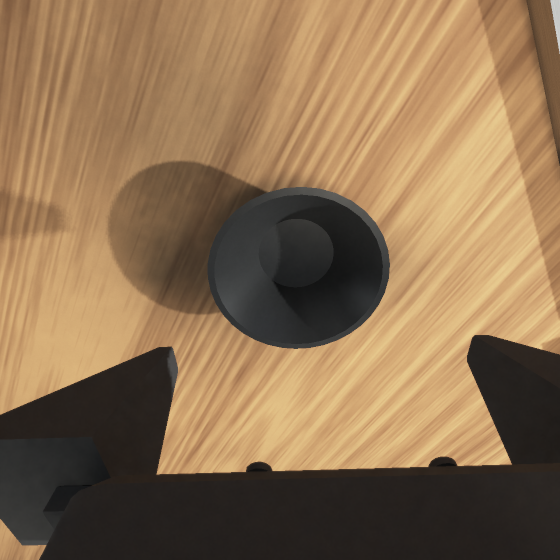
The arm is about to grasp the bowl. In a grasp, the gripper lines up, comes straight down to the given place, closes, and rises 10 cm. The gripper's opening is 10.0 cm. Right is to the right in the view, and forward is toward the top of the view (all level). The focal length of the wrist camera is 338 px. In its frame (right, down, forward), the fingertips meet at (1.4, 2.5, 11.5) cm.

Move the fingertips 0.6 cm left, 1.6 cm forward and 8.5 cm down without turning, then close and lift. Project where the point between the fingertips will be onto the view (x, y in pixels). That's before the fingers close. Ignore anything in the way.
(295, 224)

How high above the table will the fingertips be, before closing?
1.1 cm

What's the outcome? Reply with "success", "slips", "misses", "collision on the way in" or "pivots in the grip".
success

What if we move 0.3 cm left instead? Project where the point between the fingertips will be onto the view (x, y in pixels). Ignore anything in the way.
(310, 352)

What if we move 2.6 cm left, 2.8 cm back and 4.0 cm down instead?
(255, 341)

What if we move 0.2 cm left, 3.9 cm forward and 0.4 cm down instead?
(320, 239)

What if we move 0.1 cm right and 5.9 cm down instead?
(309, 273)

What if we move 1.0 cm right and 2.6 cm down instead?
(337, 310)

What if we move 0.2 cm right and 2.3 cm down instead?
(319, 314)

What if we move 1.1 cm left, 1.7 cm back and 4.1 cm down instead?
(285, 322)

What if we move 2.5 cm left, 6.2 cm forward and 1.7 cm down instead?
(243, 153)
